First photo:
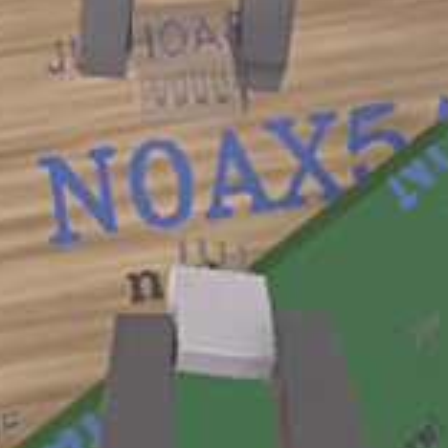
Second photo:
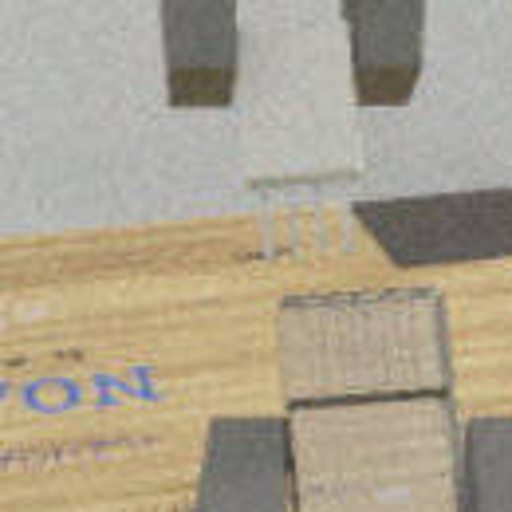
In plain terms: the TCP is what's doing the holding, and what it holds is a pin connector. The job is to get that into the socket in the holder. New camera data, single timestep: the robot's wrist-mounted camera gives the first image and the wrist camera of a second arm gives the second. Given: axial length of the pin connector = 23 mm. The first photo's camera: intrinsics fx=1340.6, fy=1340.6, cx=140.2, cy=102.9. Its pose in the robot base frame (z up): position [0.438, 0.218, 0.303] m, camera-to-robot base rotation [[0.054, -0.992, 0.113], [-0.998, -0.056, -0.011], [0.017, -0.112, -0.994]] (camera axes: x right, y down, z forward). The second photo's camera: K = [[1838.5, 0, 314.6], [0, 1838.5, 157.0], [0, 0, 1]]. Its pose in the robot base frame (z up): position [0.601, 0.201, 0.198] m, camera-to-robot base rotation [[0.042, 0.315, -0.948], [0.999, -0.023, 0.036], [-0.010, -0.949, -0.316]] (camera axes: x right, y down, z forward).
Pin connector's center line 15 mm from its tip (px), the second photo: (298, 108)

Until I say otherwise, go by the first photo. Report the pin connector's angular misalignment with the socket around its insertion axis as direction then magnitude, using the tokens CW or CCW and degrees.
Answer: CW 11

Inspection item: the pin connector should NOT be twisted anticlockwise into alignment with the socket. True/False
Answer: False
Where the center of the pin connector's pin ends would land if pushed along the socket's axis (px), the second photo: (317, 337)
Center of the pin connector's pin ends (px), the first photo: (211, 242)
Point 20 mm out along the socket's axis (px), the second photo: (332, 74)
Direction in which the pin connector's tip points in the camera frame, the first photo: [-0.03, -0.50, 0.86]
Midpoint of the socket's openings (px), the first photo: (192, 101)

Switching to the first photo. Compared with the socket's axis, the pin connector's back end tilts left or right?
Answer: Left
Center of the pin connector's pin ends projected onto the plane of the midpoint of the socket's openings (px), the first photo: (205, 209)

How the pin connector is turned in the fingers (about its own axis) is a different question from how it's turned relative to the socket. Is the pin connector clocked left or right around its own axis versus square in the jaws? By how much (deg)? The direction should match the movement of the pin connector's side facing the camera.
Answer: 11 degrees right
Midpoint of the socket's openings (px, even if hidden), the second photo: (357, 297)

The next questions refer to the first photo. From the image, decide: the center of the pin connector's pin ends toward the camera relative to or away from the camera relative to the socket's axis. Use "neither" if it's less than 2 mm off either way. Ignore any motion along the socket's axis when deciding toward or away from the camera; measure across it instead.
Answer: Away

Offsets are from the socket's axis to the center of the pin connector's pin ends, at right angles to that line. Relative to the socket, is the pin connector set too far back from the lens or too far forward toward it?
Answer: Too far back from the lens, 16.2 mm.
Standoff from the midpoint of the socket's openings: 7.6 mm
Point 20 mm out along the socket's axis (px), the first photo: (207, 187)
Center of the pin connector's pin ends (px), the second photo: (309, 258)
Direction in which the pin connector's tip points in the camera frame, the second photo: [0.08, 0.95, -0.31]

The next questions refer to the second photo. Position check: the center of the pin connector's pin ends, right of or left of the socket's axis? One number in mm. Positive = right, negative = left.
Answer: -3.8

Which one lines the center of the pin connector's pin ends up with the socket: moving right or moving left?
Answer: Right
